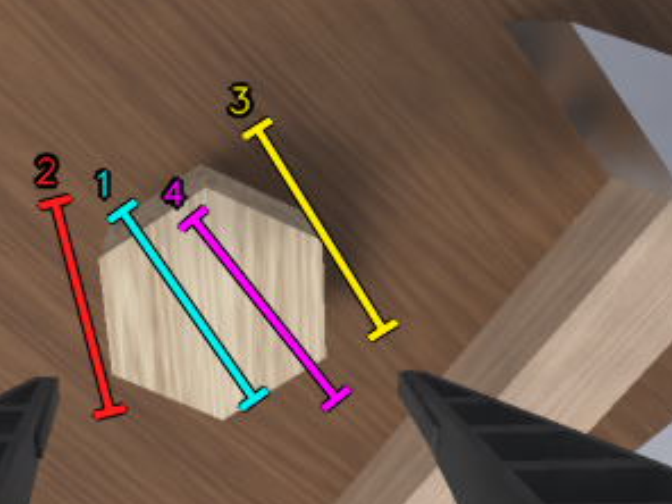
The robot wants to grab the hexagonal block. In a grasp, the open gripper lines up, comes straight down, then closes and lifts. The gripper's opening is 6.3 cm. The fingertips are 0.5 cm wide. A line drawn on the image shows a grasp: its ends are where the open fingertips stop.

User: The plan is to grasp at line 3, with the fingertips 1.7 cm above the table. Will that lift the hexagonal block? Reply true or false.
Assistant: false
